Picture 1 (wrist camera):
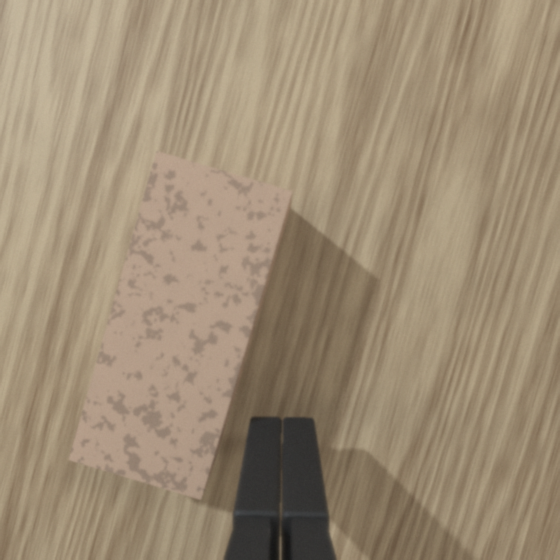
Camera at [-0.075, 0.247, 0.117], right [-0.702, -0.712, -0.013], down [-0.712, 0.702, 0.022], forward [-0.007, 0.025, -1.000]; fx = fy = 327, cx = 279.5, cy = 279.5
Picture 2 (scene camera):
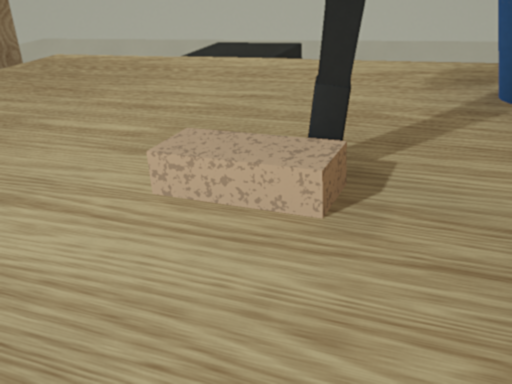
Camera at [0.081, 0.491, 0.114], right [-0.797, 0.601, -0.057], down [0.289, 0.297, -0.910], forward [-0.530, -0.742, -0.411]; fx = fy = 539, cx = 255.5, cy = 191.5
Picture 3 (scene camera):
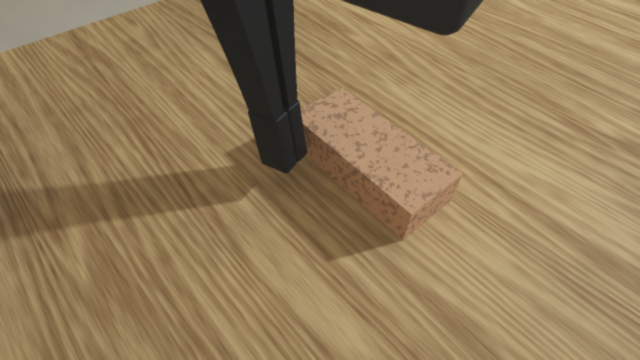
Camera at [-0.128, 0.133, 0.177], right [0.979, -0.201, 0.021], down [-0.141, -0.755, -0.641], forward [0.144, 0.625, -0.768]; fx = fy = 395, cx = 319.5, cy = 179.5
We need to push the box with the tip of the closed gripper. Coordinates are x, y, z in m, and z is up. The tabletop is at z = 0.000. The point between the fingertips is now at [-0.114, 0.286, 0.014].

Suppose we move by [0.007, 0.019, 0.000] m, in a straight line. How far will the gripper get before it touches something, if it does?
About 0.010 m

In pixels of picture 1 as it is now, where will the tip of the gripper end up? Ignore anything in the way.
[225, 467]

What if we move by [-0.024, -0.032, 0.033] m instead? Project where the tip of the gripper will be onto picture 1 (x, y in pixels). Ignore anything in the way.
[465, 500]
